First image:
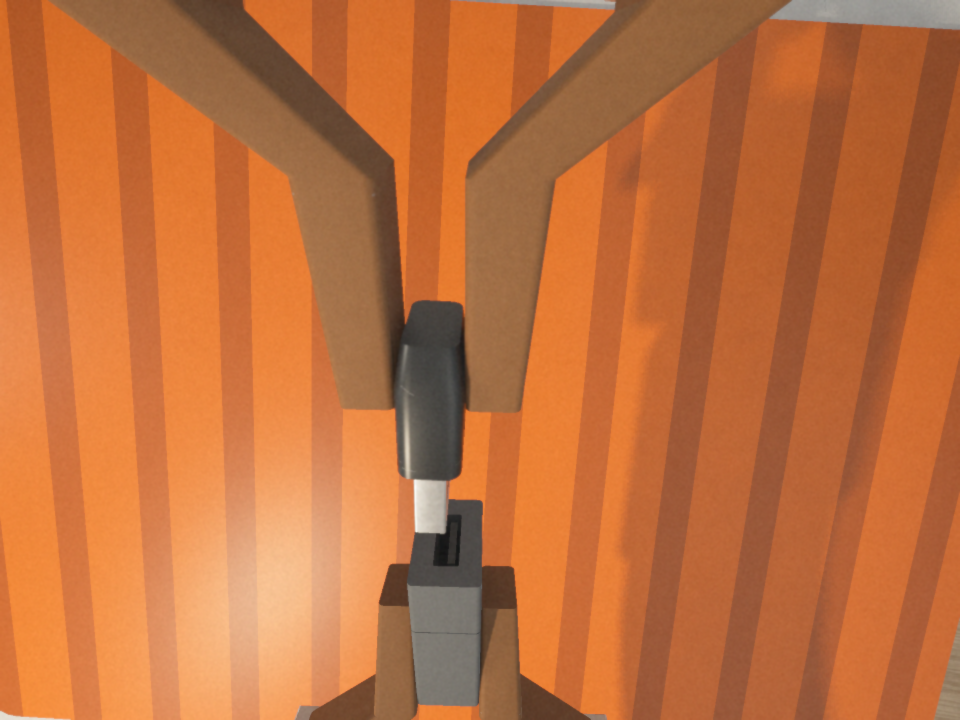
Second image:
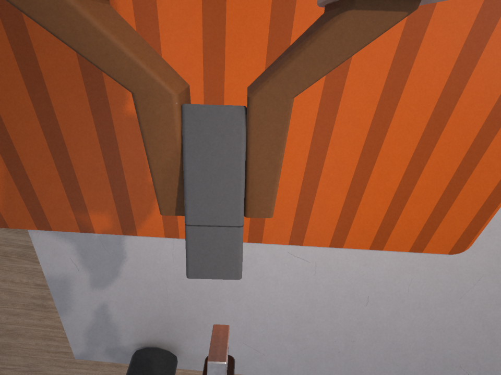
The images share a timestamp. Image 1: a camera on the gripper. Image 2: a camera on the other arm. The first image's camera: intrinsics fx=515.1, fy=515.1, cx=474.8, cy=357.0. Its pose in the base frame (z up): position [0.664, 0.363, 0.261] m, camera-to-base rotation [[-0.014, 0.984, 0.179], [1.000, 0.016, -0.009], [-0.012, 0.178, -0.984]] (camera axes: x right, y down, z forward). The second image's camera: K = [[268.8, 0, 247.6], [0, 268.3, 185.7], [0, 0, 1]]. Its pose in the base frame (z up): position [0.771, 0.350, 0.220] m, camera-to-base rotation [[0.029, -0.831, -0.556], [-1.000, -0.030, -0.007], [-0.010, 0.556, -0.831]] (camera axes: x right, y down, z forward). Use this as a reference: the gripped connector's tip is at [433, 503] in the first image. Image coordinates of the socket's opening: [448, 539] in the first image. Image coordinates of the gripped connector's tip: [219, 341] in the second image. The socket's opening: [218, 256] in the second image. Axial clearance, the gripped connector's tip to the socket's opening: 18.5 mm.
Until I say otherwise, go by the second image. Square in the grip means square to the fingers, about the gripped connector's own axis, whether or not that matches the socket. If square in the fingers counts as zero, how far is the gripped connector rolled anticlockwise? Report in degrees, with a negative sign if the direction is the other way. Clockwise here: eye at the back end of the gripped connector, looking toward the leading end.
0
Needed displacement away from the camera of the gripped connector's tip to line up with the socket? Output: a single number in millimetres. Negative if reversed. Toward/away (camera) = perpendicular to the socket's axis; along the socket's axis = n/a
9.2
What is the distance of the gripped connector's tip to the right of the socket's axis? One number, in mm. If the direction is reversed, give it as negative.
0.4
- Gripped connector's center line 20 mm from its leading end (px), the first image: [434, 396]
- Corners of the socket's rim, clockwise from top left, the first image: [438, 514], [462, 514], [458, 566], [432, 566]
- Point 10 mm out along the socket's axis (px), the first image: [447, 500]
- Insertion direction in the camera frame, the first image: [-0.01, 0.87, 0.50]
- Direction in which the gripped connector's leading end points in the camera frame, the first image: [-0.04, 0.87, 0.50]
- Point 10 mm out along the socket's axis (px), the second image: [218, 289]
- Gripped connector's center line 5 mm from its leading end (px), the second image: [218, 357]
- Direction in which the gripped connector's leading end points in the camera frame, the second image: [0.06, -0.97, -0.24]
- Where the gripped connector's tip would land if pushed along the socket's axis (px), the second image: [219, 276]
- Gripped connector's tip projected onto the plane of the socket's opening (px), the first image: [437, 580]
